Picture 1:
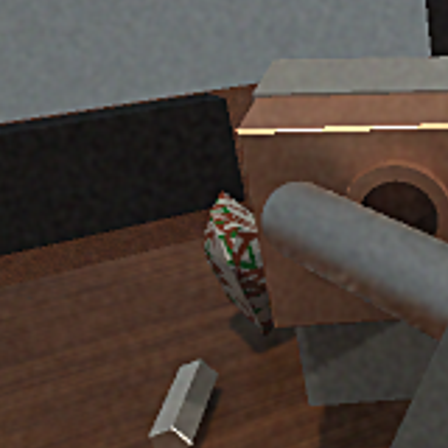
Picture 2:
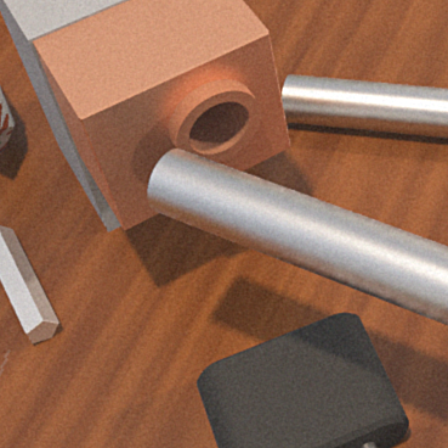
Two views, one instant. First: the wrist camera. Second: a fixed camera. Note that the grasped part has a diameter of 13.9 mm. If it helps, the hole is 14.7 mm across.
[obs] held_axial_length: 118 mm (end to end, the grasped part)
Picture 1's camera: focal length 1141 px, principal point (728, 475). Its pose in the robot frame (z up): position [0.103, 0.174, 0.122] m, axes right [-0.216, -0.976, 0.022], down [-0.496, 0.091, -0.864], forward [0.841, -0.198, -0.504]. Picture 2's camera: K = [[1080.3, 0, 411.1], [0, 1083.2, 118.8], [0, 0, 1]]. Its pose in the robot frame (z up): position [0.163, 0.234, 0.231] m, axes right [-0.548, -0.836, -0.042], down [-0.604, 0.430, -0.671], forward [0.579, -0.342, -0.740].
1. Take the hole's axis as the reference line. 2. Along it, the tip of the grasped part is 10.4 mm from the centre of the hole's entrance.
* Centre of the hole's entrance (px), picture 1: (398, 219)
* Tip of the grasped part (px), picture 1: (300, 220)
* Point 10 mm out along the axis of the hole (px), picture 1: (397, 236)
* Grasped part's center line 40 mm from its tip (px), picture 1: (413, 276)
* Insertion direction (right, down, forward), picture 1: [-0.22, -0.50, 0.84]
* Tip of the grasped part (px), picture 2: (168, 180)
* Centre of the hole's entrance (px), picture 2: (219, 128)
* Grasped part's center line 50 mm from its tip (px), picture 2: (379, 260)
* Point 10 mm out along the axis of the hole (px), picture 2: (240, 156)
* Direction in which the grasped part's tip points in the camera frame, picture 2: [-0.89, -0.29, 0.34]
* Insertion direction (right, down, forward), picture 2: [-0.55, -0.60, 0.58]
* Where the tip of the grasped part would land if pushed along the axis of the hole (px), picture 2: (148, 149)
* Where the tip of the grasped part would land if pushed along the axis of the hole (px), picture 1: (305, 203)
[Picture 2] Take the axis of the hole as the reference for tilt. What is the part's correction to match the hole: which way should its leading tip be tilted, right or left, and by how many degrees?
Right, 30 degrees
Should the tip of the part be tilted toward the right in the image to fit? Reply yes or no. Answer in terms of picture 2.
yes
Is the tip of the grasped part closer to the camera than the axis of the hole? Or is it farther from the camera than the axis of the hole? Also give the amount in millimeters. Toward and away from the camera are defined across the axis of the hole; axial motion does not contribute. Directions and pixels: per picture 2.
Closer, 7.2 mm
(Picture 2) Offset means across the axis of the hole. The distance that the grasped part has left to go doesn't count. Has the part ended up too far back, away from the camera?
No
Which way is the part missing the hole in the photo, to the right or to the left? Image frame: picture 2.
It's missing it to the left.
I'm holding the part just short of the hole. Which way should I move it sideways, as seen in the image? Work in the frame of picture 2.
Right.
